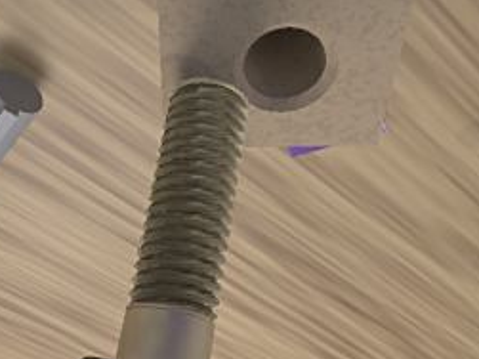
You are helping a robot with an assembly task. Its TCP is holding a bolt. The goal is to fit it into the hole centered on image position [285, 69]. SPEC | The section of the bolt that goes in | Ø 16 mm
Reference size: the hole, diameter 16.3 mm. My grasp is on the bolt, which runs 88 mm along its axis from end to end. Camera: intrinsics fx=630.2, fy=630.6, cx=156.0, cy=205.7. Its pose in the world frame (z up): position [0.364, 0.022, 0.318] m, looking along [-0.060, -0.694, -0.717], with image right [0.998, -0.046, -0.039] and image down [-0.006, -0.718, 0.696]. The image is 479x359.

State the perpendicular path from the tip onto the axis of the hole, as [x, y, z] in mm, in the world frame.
[14.9, 3.3, 0.0]
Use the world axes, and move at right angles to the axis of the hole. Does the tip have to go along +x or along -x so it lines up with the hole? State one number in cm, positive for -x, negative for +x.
-1.49
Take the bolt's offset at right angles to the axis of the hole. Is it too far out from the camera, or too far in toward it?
Too far out from the camera, 1.1 mm.
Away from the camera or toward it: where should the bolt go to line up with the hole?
Toward it
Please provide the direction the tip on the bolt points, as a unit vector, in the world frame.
[0.17, 0.38, -0.91]
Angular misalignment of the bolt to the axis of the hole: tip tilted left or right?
Right
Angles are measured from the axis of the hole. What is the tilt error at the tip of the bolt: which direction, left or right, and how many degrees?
Right, 13°
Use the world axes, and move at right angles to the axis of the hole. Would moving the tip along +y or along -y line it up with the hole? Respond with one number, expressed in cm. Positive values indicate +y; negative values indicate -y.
0.33
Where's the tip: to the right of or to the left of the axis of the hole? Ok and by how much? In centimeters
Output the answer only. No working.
Left, 1.52 cm
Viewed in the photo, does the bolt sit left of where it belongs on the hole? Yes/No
Yes
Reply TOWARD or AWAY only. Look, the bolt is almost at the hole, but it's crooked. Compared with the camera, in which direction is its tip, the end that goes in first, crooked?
TOWARD
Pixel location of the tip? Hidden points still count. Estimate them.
(210, 98)
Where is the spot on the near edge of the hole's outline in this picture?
(283, 32)
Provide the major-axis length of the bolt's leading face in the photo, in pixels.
73 px
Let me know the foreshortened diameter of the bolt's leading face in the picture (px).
40 px
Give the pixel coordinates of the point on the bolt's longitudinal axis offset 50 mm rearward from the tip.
(164, 351)
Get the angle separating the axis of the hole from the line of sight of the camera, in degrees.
33°
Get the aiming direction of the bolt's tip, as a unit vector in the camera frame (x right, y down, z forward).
[0.19, -0.91, 0.37]
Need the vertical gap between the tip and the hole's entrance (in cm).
0.45 cm
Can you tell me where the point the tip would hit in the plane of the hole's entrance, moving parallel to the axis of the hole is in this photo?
(209, 85)
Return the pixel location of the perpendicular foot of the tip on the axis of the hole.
(288, 82)
